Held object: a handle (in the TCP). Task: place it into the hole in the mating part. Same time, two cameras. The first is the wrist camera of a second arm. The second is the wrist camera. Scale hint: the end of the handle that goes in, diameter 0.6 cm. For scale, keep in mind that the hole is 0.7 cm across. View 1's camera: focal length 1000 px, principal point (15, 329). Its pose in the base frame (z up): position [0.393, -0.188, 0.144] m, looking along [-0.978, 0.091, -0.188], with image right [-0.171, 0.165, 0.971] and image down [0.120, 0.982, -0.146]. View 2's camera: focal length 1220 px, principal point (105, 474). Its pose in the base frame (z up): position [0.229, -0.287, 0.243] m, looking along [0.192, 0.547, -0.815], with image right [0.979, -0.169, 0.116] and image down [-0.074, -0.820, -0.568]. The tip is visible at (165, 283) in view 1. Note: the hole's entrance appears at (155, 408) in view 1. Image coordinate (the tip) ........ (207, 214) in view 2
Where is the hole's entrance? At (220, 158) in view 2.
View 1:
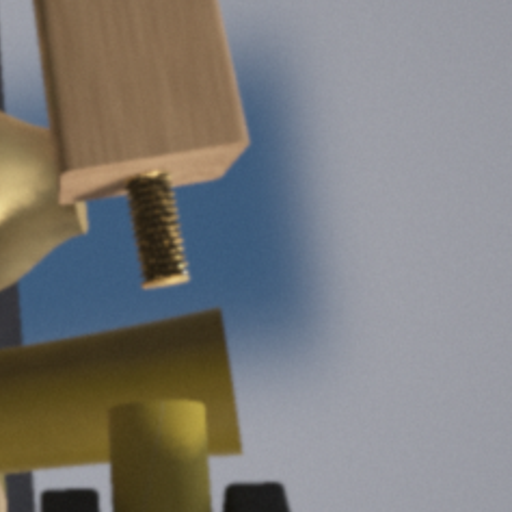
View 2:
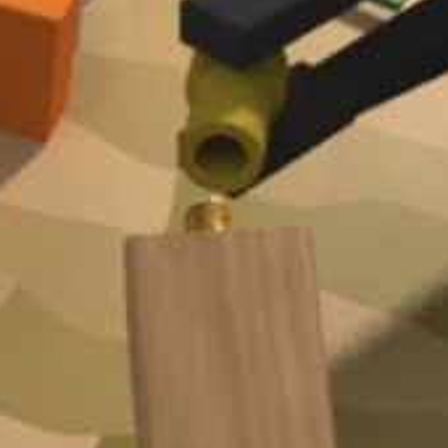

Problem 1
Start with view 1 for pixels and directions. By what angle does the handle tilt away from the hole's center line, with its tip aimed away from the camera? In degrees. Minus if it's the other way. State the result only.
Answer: 12
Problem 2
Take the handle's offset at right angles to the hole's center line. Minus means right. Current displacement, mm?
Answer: -2.1 mm
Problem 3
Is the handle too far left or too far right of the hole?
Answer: right
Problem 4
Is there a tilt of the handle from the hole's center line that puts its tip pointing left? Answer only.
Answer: No
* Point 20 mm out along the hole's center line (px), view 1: (145, 244)
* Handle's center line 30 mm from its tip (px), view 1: (123, 39)
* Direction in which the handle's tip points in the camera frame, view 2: [-0.03, -0.84, 0.55]
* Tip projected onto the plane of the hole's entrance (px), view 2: (221, 144)
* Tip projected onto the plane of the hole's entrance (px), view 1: (174, 408)
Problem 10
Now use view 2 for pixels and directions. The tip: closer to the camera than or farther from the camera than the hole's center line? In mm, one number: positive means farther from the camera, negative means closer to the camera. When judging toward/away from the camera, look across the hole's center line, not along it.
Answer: -2.1
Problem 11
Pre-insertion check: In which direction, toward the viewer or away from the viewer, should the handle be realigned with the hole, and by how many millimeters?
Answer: Away from the viewer, 2.1 mm
